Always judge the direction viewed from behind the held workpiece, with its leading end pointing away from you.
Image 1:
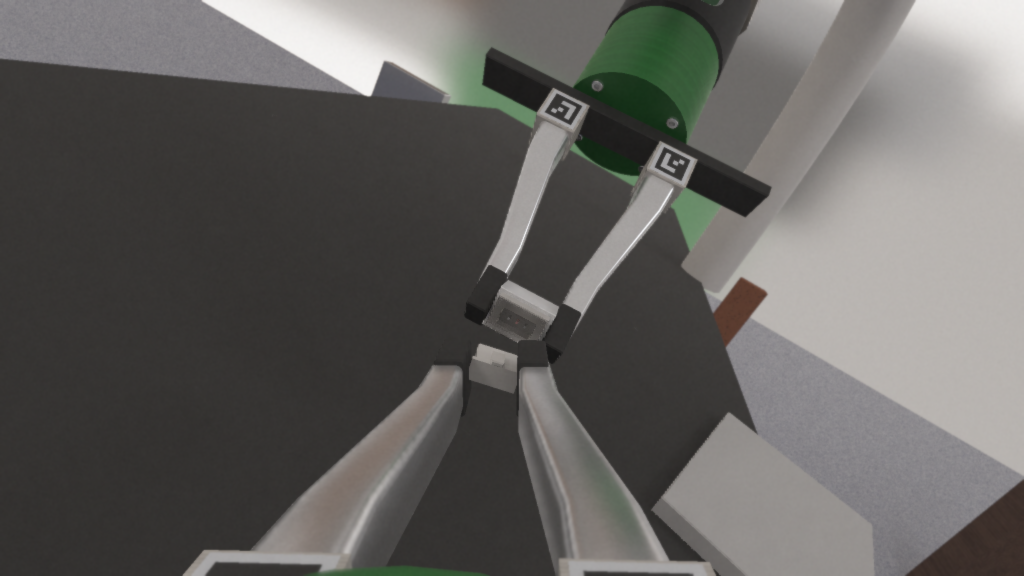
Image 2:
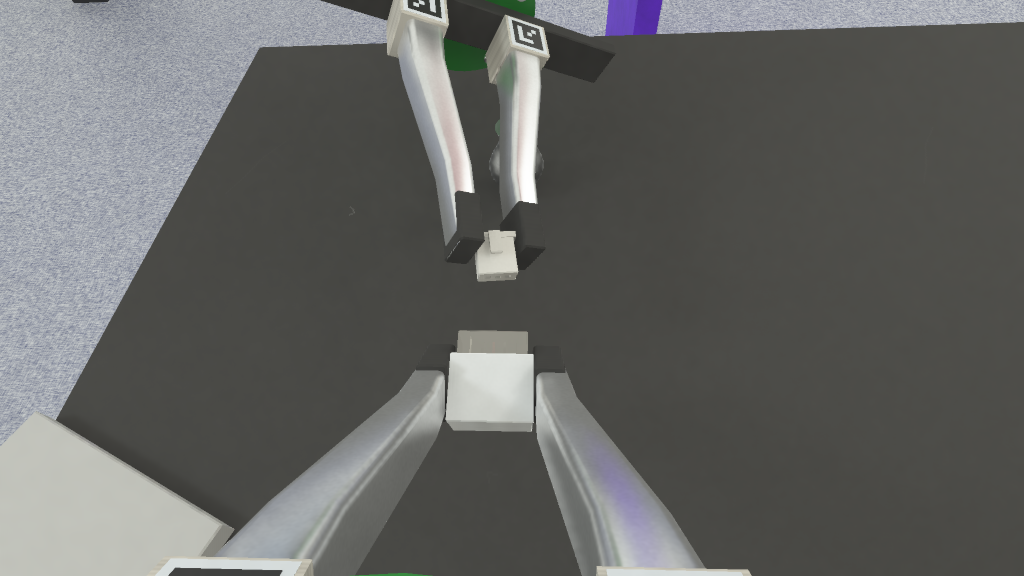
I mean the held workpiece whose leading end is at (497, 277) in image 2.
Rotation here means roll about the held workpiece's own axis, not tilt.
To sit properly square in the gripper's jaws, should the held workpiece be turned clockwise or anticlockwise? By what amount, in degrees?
18° anticlockwise
